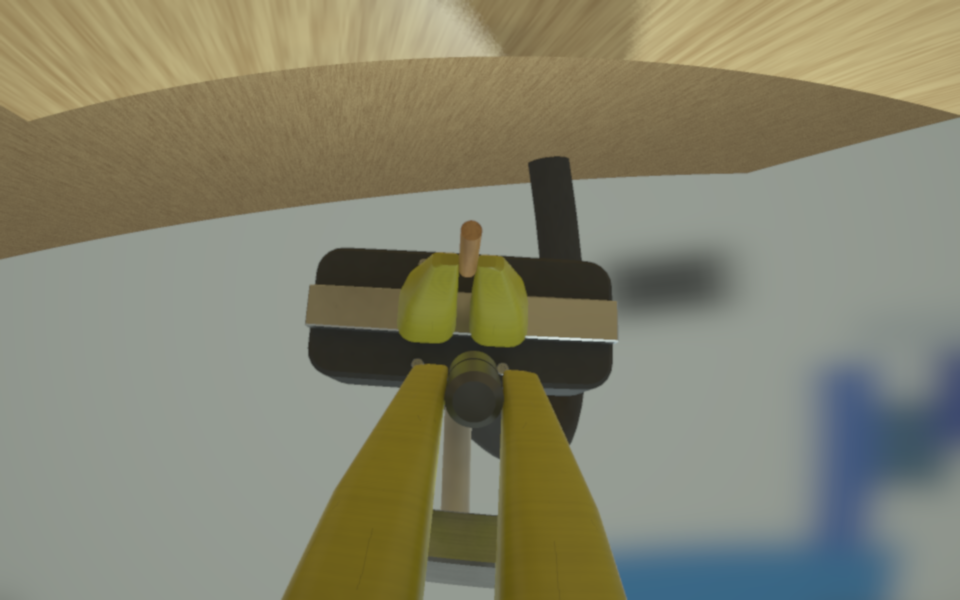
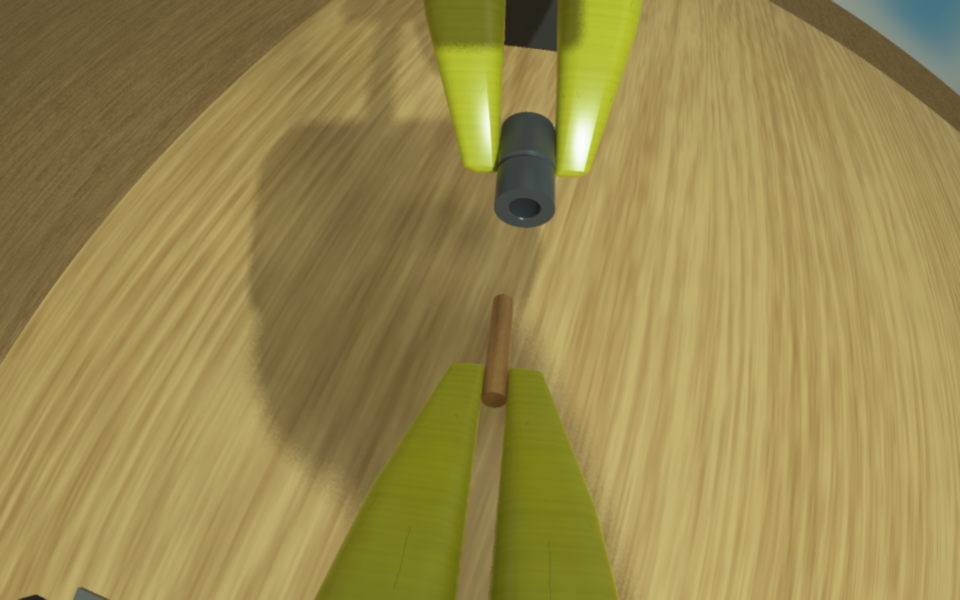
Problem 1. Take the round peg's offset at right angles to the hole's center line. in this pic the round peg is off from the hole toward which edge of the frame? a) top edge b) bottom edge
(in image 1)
a

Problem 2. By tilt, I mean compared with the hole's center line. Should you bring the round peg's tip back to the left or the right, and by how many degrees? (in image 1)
The left, 2°

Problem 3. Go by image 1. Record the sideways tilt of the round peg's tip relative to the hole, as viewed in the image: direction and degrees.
Right, 2°

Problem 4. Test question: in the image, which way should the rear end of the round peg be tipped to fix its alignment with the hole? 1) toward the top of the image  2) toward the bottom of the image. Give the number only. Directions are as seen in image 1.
1
